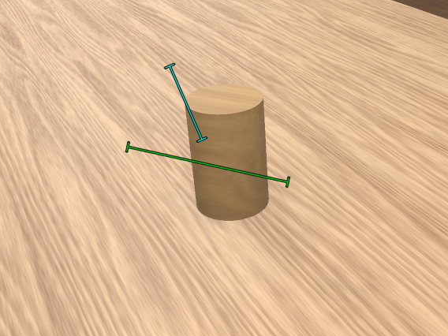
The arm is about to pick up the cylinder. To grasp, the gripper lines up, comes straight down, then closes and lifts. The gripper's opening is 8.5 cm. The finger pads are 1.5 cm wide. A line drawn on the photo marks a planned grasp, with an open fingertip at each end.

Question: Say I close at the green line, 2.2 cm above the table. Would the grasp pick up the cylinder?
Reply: Yes.
